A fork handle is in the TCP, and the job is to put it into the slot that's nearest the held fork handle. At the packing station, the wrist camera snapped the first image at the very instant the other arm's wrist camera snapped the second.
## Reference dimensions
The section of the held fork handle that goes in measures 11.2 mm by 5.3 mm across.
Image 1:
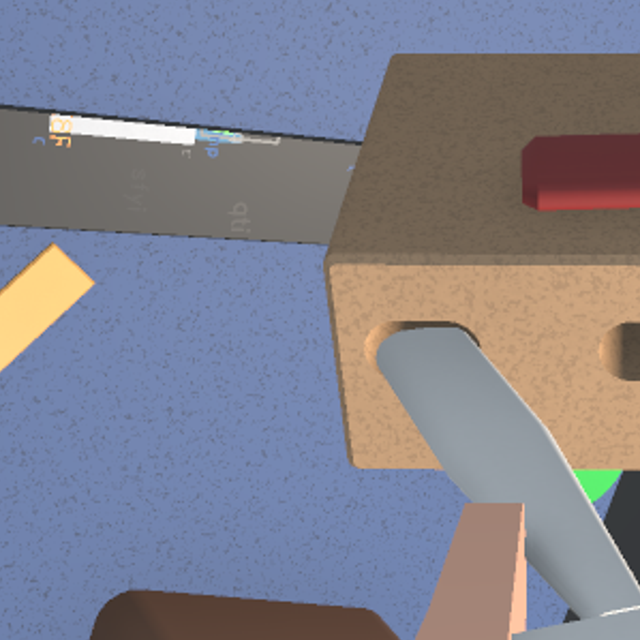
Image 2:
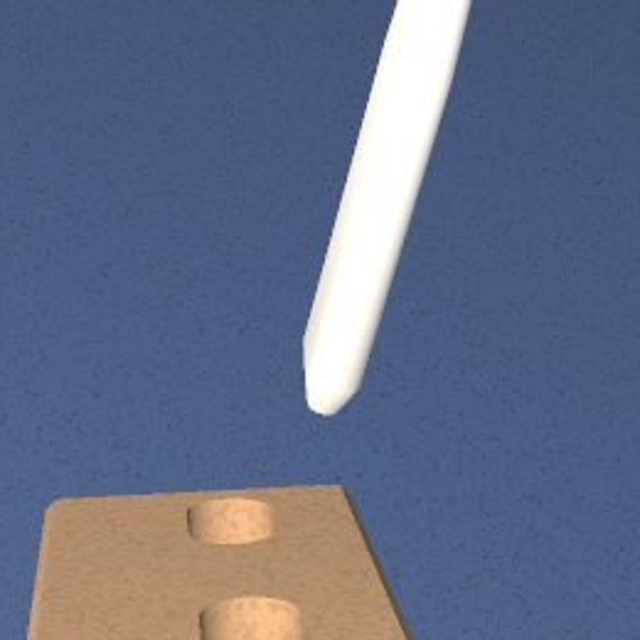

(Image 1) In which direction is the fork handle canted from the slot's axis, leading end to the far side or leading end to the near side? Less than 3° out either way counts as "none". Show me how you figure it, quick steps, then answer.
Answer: Leading end at (416, 342)
50 mm back along its center line: (542, 511)
If it were straight, that would be at (354, 634)
The difference has a component of 124.6 px to the near side
At about 8.45 px/mm, that's 124.6 / 8.45 = 14.7 mm
Its rear end leans asin(14.7 / 50) = 17° that way, so its leading end points to the far side
=> Far side
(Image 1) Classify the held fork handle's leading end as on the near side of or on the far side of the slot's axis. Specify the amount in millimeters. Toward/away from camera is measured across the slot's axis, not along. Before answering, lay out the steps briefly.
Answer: Image 1: leading end at (416, 342), slot at (422, 350)
Image 2: leading end at (321, 395), slot at (231, 520)
Let g be the gap along the axis, d the offset away from image 1's camera, and s the offset to the right in image 1
s ≈ -1.0 mm
In image 1 it looks -0.9 mm out along the axis: 0.55 g + 0.84 d = -0.9
In image 2 it looks 12.1 mm out along the axis: 0.95 g + 0.06 d - 0.3 s = 12.1
Solving: g = 13.0 mm, d = -9.6 mm
=> 9.6 mm to the near side
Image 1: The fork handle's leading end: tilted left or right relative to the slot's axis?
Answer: Left
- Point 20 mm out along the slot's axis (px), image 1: (404, 442)
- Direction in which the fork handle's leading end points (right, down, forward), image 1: [-0.34, -0.36, 0.87]
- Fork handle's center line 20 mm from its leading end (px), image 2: (372, 219)
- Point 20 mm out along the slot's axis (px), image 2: (223, 328)
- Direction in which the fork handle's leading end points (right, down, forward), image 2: [-0.18, 0.80, 0.57]
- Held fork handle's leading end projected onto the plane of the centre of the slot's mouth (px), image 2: (325, 519)
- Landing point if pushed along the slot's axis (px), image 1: (428, 286)
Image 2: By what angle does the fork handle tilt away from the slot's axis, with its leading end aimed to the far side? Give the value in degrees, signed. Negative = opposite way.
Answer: 20
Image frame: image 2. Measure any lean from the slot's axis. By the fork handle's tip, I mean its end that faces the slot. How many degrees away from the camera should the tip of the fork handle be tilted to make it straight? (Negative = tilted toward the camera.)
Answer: -20°
